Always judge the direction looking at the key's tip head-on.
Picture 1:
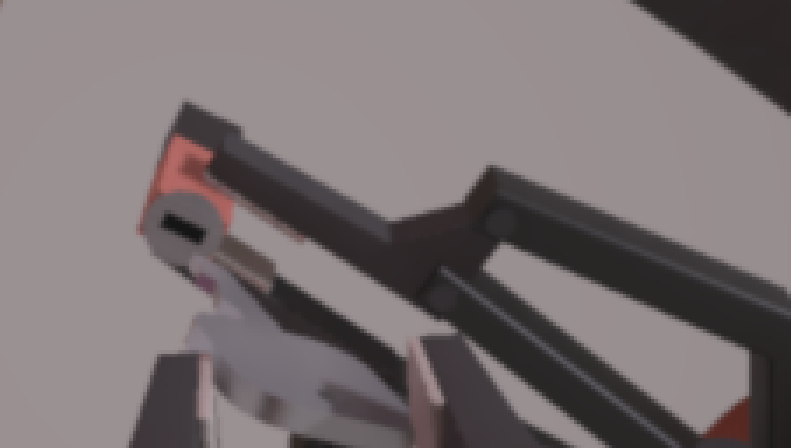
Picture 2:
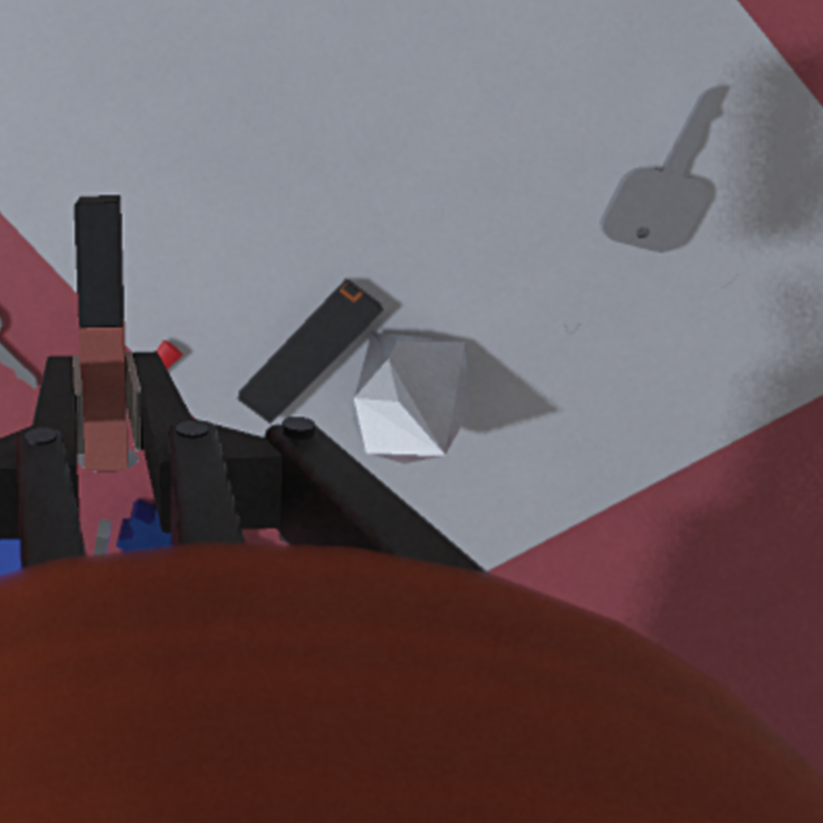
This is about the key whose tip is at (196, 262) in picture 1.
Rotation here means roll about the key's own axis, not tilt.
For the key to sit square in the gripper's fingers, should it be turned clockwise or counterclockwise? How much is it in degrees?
28 degrees clockwise
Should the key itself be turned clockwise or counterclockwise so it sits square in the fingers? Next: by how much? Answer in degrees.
28 degrees clockwise
